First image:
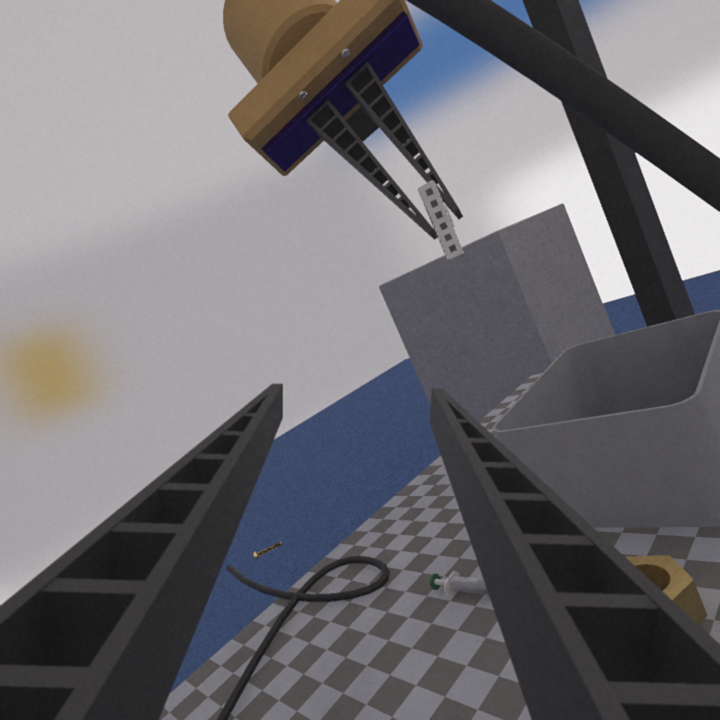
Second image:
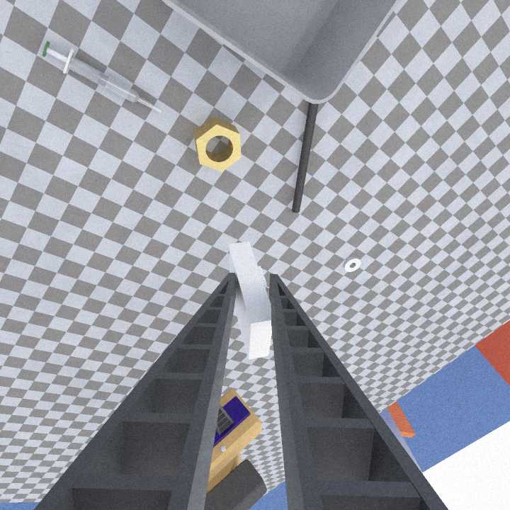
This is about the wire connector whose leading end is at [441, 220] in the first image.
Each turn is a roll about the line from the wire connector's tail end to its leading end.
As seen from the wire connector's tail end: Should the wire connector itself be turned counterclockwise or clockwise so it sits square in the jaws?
Clockwise

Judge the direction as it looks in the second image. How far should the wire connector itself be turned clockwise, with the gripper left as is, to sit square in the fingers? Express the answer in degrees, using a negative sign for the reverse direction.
15

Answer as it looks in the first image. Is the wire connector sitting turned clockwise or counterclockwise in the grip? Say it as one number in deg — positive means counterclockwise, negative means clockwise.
-15

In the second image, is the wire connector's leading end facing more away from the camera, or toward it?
Away
